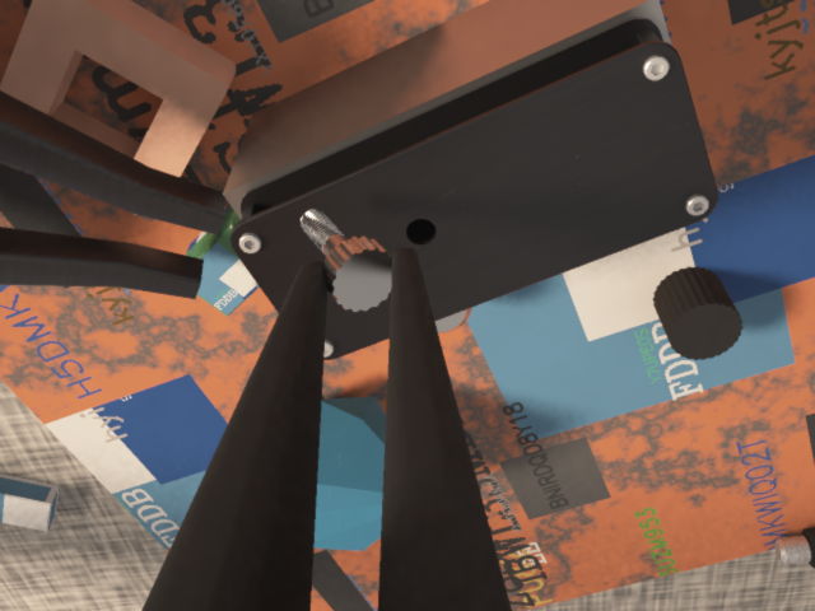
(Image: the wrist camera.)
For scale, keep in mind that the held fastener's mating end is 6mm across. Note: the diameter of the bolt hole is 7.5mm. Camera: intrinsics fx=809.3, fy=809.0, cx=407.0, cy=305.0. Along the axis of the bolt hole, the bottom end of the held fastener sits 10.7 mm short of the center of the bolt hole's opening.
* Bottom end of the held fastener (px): x=312, y=220
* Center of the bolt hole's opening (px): x=421, y=231
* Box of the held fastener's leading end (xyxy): [300, 208, 323, 231]
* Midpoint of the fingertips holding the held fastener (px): x=360, y=265
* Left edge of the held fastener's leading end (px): x=299, y=221
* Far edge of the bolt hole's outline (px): x=419, y=244
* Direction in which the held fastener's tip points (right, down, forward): [-0.45, -0.49, 0.74]
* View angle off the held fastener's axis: 33.1°
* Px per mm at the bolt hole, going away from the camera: 3.5
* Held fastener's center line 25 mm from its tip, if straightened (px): x=301, y=282
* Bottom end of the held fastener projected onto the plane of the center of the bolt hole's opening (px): x=316, y=197
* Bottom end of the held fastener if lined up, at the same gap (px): x=422, y=255

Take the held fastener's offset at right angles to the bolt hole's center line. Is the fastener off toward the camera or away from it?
toward

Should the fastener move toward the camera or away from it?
away

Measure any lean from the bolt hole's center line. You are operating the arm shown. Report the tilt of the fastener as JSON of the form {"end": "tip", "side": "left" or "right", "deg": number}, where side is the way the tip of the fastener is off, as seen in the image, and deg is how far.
{"end": "tip", "side": "left", "deg": 26.3}

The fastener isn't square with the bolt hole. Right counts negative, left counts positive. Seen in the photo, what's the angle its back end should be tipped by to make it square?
26.3°

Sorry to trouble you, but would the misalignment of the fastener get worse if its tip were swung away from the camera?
Yes

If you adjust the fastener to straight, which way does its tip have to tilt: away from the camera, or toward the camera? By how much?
Toward the camera, 5.2 degrees

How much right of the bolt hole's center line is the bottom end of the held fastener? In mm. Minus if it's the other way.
-25.8
